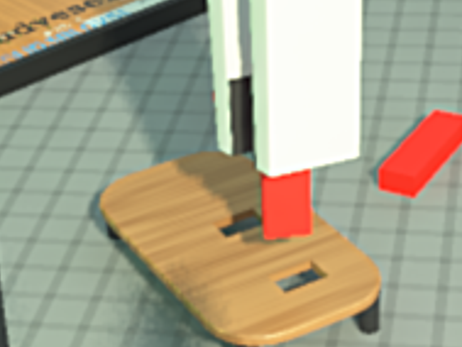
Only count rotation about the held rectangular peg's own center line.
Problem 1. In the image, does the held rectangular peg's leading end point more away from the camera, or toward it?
away
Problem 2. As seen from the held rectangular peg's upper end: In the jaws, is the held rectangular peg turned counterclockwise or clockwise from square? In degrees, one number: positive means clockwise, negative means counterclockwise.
+23
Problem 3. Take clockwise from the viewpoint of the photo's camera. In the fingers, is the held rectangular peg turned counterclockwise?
no
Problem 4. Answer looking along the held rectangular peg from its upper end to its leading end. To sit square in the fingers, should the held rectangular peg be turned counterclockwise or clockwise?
counterclockwise
